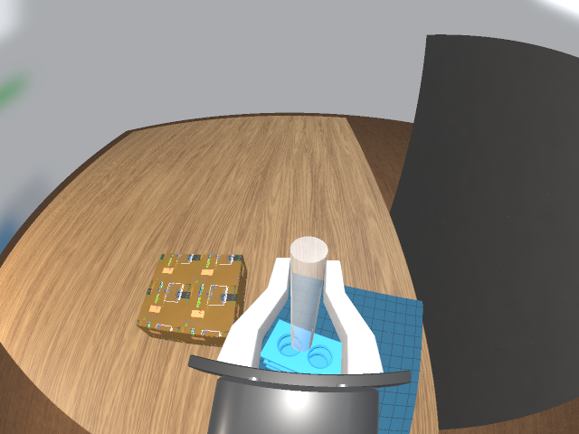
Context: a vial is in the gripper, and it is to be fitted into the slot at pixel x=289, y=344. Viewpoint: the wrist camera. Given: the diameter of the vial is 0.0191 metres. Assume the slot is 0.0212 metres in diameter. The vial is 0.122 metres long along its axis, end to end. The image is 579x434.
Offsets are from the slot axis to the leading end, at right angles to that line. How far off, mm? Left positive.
-11 mm

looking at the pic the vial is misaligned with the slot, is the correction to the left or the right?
to the left

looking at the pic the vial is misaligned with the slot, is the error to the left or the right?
to the right

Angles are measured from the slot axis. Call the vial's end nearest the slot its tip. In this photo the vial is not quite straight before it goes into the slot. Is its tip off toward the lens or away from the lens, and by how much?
Toward the lens, 5°

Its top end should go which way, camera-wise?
Toward the camera.
